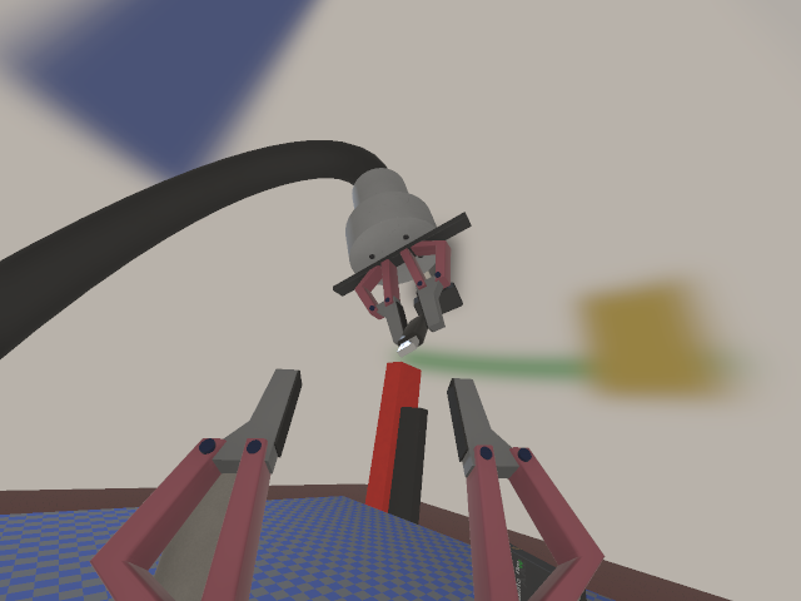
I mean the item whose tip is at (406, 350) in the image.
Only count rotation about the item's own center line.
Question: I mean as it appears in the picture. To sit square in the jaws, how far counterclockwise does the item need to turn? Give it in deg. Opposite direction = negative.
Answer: -6.0
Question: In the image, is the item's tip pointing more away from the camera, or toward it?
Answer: Toward
